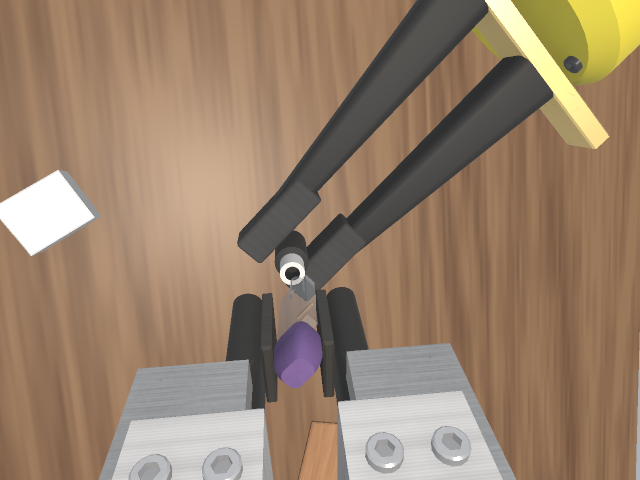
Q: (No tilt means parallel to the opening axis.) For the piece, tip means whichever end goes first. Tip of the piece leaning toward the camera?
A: No
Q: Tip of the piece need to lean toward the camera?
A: Yes
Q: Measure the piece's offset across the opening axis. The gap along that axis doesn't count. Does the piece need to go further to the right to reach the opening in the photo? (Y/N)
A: N
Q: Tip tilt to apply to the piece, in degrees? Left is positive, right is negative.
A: +2°
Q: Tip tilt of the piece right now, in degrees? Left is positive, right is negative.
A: -2°
